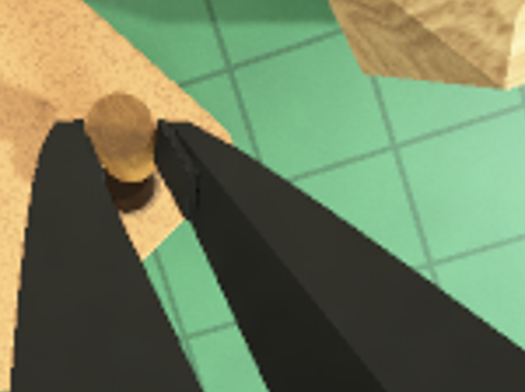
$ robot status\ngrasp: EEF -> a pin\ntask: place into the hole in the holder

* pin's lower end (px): [131, 153]
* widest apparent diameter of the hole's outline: 58 px
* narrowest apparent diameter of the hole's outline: 55 px
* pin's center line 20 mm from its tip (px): [124, 139]
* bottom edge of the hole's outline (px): [125, 212]
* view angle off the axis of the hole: 12 deg
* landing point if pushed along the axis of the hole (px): [129, 151]

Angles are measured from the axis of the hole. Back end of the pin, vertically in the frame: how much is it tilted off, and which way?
17°, up

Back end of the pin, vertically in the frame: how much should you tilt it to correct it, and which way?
17°, down

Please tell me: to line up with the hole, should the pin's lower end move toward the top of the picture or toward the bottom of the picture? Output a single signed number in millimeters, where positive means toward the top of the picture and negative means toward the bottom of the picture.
-7.6

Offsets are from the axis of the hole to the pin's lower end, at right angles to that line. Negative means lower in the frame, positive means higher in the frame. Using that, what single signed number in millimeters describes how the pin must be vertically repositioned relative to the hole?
-7.6 mm
